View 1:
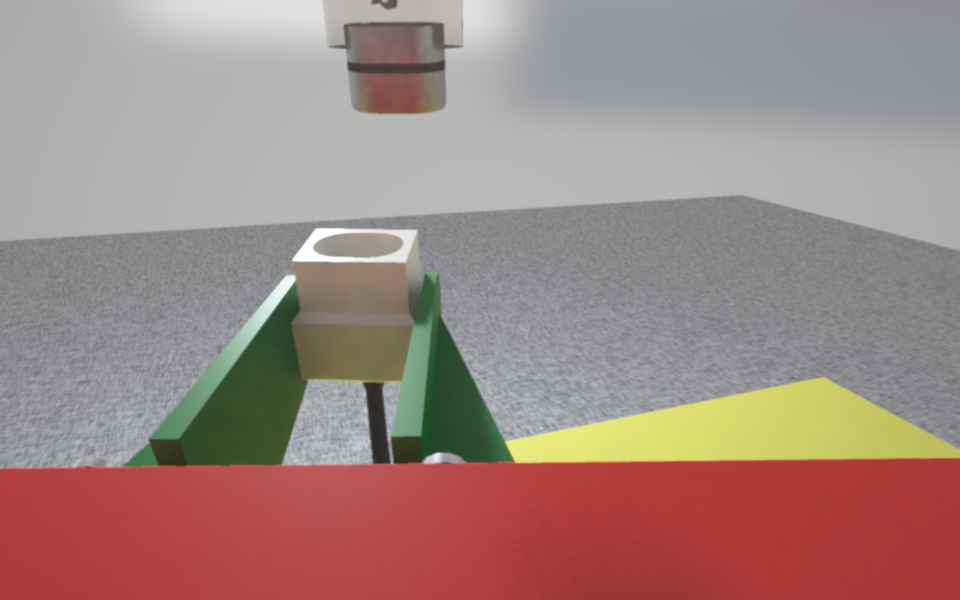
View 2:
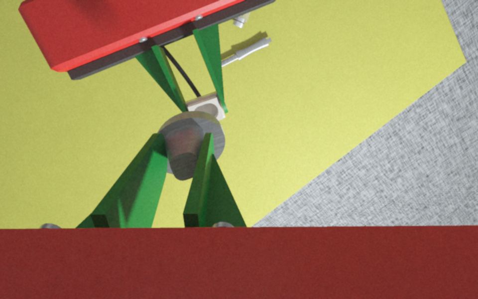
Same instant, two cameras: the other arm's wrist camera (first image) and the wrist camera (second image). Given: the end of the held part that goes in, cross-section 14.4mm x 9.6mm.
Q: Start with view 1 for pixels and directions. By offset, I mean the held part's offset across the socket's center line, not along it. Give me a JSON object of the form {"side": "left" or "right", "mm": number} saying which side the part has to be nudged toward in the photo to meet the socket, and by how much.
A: {"side": "left", "mm": 8.5}

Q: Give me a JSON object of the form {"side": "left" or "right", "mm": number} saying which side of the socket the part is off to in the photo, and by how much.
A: {"side": "right", "mm": 8.5}

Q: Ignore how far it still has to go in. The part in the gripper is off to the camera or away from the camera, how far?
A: To the camera, 2.4 mm.

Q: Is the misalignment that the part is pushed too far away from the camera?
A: No
